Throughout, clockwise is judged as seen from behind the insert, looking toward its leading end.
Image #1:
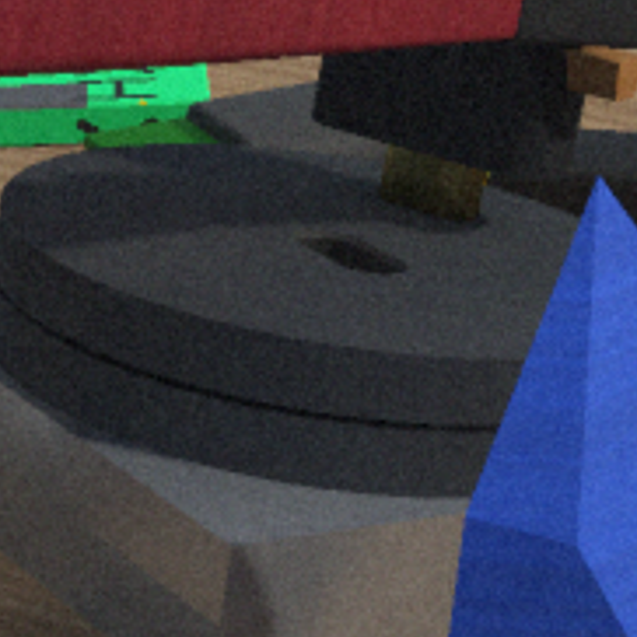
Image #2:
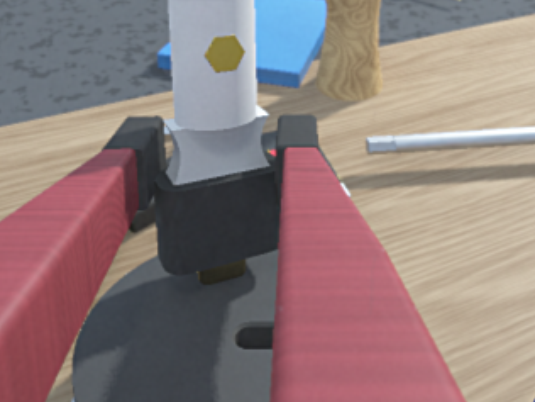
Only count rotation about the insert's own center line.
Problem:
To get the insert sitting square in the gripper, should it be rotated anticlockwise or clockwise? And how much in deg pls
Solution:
Clockwise, 26°
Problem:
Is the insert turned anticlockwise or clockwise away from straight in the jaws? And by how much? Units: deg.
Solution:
Anticlockwise, 26°
